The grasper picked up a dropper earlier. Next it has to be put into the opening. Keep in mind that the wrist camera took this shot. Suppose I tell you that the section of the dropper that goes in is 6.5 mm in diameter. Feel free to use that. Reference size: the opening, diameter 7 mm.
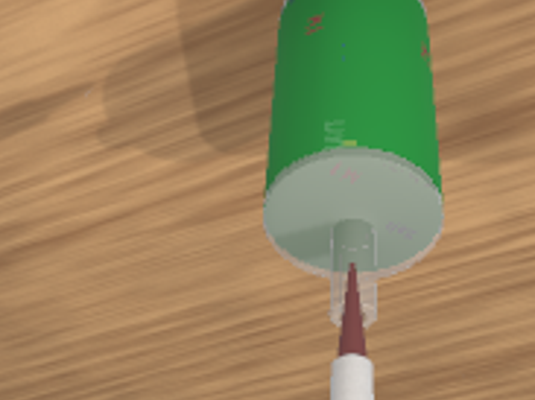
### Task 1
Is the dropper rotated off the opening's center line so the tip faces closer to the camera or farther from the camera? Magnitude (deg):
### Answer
0°
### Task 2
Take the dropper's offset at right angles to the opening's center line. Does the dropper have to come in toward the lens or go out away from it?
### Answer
out
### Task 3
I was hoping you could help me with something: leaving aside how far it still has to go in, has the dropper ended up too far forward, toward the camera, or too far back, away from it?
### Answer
forward
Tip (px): (352, 264)
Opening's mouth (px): (353, 317)
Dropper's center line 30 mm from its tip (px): (352, 376)
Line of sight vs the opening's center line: 53°
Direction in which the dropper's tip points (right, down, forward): [0.00, -0.80, 0.60]
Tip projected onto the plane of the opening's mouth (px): (352, 257)
